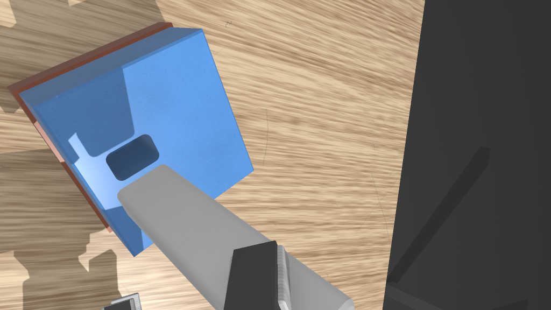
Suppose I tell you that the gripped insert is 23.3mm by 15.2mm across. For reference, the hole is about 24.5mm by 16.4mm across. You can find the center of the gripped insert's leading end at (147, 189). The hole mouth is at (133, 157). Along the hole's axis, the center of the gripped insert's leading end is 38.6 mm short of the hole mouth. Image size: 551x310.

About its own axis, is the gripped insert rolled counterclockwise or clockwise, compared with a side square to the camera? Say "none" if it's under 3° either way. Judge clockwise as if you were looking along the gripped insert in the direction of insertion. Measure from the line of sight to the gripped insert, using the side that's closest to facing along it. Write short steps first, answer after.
Across its leading end, its midline runs from (124, 204) to (169, 175)
Square to the camera, that would run from (128, 209) to (165, 171)
So it's rolled about 16° clockwise
Final answer: clockwise
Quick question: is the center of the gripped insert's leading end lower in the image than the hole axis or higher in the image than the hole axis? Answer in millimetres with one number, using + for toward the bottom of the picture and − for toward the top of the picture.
1.2
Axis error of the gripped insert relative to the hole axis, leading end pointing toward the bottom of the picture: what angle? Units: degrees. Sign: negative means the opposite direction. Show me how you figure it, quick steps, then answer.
Leading end at (147, 189)
50 mm back along its center line: (212, 247)
If it were straight, that would be at (209, 241)
The difference has a component of 8.0 px toward the bottom of the picture
At about 2.66 px/mm, that's 8.0 / 2.66 = 3.0 mm
Its rear end leans asin(3.0 / 50) = 3° that way, so its leading end points toward the top of the picture
Final answer: -3
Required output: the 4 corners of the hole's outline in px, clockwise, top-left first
(102, 157), (148, 131), (161, 157), (119, 183)
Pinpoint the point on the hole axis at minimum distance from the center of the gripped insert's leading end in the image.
(167, 181)
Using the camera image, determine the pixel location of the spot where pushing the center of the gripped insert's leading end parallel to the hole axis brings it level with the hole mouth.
(116, 163)
